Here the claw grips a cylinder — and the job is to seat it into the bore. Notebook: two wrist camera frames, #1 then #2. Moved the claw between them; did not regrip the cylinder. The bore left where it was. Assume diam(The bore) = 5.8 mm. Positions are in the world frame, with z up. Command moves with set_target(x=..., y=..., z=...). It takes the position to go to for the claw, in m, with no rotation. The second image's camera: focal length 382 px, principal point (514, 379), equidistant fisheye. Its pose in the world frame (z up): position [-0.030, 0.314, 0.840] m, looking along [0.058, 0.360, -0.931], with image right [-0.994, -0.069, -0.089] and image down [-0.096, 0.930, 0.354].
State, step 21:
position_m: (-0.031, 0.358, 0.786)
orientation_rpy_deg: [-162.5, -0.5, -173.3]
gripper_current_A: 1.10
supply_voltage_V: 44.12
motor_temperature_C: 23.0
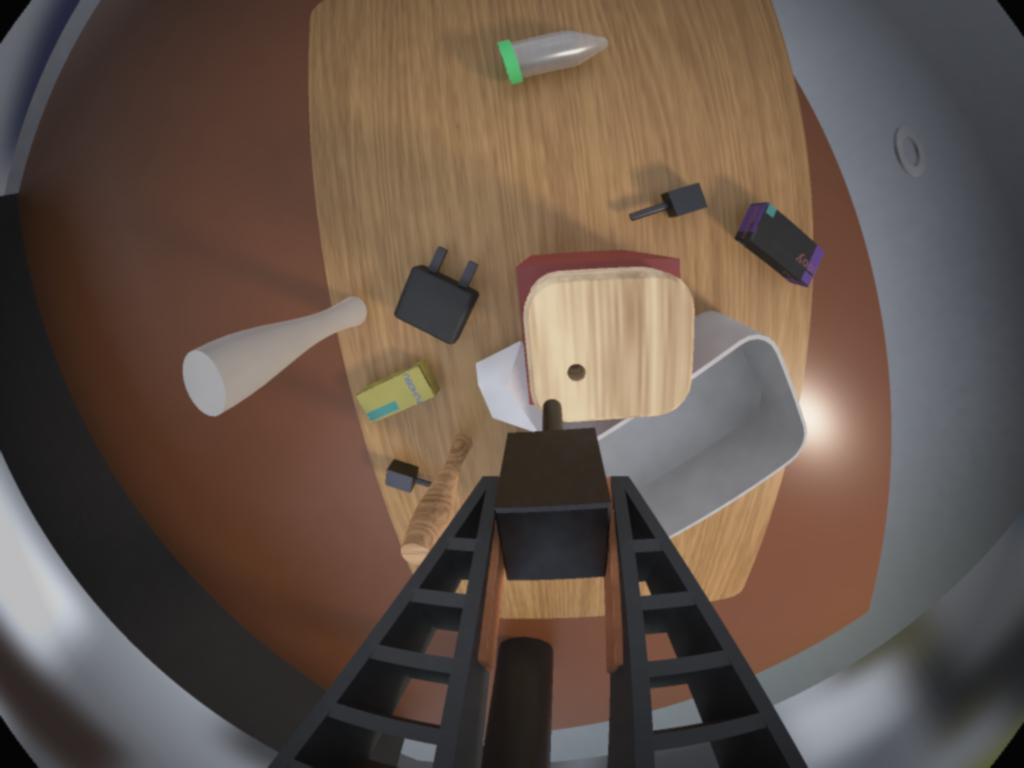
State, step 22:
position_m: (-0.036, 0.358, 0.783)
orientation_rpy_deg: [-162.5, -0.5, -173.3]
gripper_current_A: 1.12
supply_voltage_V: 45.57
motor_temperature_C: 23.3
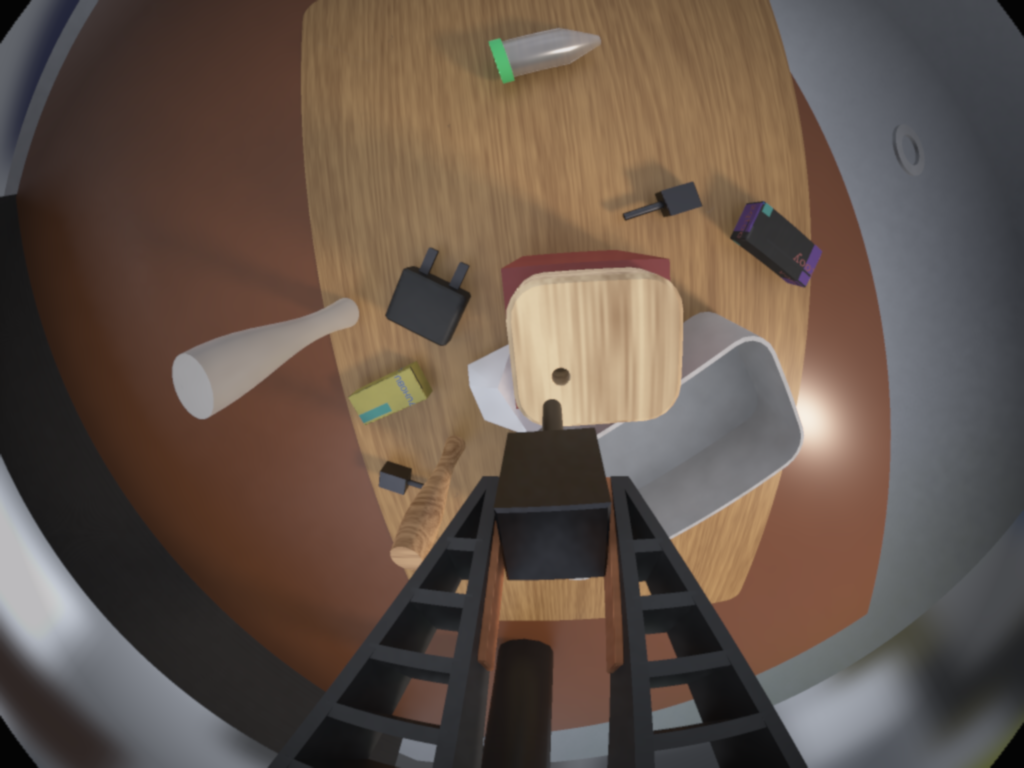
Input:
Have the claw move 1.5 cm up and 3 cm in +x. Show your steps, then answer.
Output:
Now at (-0.036, 0.358, 0.783)
Move by (0.030, 0.000, 0.015)
x: -0.036 + 0.030 = -0.006
y: 0.358 + 0.000 = 0.358
z: 0.783 + 0.015 = 0.798
Answer: set_target(x=-0.006, y=0.358, z=0.798)
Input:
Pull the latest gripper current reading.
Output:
1.12 A
